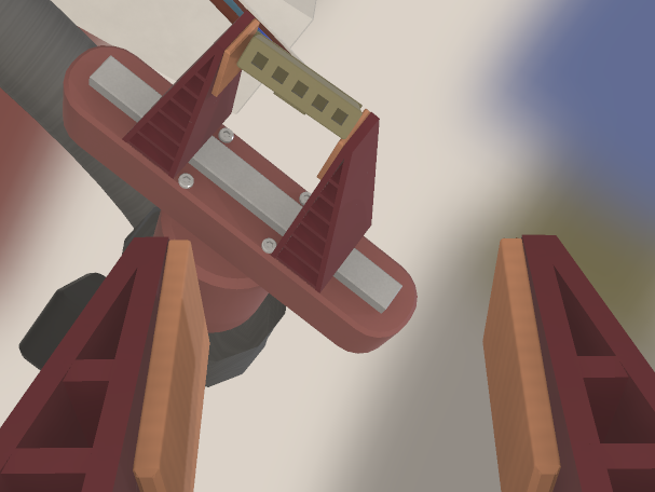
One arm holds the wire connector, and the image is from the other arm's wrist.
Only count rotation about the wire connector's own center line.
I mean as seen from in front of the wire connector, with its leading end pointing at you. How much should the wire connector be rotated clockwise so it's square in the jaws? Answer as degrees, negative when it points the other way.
3.3

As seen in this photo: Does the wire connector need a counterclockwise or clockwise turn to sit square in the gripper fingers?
clockwise

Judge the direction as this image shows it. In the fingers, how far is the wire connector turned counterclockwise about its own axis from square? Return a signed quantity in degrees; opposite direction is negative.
3.3
